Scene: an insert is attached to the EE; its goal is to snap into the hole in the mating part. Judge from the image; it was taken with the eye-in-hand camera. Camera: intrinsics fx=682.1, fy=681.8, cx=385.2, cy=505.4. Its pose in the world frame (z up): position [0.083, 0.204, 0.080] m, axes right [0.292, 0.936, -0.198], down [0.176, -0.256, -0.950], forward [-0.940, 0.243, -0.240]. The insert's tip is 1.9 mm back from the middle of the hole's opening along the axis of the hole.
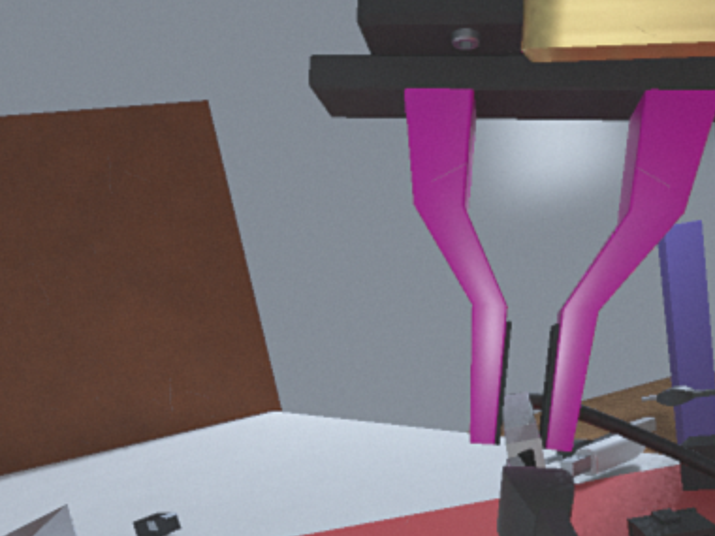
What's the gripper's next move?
Swing the insert's rear end 7° to the left, pivoting on its tip. Twist it 15° anticlockwise, as seen from its rear end. Shift the insert 2.8 mm to the right. Then slide it straight in.
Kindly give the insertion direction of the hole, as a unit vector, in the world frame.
[-0.89, 0.44, 0.11]
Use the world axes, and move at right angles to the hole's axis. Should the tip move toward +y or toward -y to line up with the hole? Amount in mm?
+y, 2.5 mm
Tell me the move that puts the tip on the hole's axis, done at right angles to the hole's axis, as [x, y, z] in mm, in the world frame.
[1.2, 2.5, -0.2]
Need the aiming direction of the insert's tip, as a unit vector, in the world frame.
[-0.94, 0.32, 0.11]
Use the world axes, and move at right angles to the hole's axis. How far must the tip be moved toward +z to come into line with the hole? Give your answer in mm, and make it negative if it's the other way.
-0.2
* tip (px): (512, 465)
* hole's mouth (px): (526, 461)
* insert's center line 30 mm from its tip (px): (546, 526)
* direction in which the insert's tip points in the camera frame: [0.00, -0.35, 0.94]
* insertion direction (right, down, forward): [0.13, -0.37, 0.92]
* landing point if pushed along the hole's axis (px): (511, 462)
